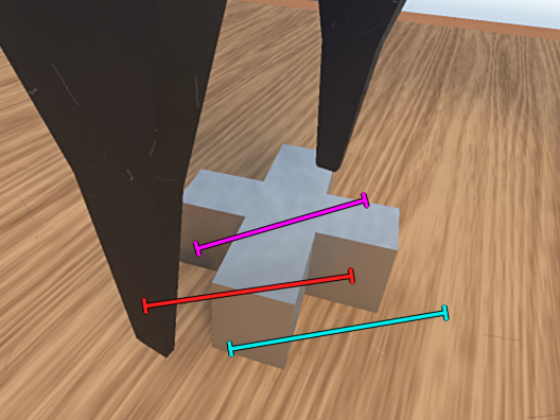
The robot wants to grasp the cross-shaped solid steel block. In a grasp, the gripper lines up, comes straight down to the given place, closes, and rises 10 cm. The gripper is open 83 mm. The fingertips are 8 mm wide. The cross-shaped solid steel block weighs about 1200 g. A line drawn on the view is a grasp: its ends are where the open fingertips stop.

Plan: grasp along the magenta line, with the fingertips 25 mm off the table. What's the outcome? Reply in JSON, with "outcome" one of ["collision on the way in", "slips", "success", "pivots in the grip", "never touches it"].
{"outcome": "success"}
